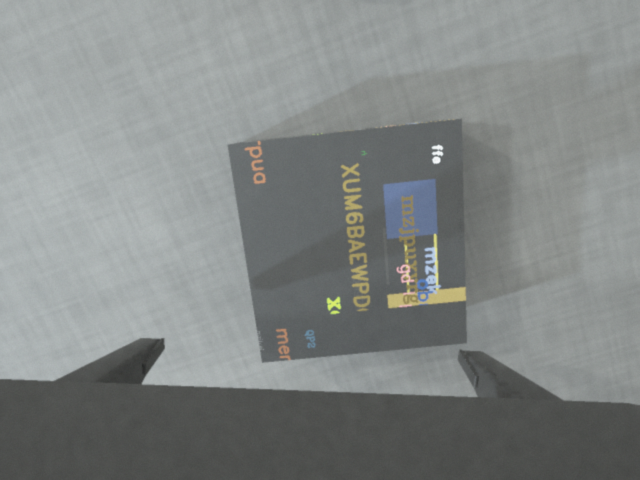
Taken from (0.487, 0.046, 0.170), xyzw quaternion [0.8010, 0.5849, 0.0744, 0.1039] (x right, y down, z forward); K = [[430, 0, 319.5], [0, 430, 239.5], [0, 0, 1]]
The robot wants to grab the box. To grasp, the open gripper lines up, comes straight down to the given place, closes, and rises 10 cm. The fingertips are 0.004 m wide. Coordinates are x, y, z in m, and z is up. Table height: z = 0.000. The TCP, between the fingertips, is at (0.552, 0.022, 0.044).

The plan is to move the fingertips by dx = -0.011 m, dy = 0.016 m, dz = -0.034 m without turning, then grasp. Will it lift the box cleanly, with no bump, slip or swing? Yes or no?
Yes

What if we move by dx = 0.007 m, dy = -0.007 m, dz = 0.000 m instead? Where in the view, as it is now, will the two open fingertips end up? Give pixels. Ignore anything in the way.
(154, 368) and (442, 379)
